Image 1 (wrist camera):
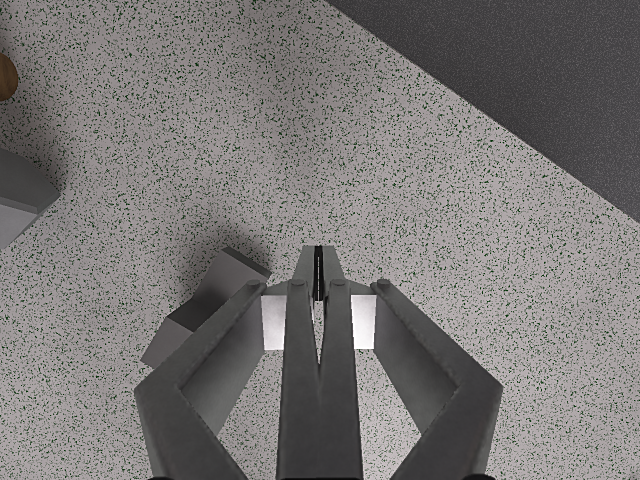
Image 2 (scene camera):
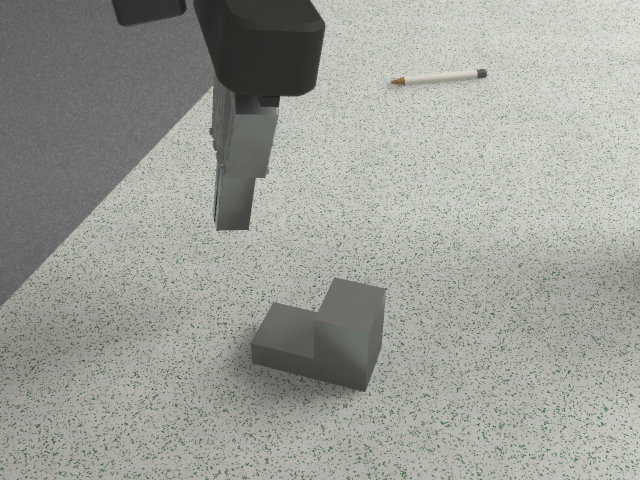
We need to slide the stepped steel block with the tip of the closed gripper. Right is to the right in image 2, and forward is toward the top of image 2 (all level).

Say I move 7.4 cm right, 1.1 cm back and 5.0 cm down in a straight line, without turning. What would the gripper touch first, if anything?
Nothing
